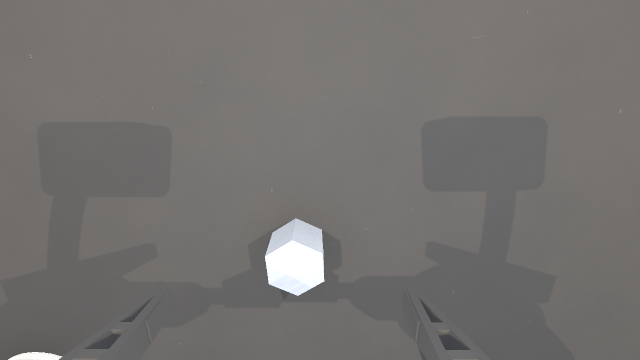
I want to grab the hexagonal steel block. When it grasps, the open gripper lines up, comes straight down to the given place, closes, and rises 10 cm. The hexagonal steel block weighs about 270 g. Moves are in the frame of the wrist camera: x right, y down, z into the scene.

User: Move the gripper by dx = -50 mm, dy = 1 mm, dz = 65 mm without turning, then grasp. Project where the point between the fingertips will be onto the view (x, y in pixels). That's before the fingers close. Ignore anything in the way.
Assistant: (225, 259)

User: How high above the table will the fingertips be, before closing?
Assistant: 19 mm

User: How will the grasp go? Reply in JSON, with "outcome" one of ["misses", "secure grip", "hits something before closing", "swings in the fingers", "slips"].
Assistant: {"outcome": "hits something before closing"}
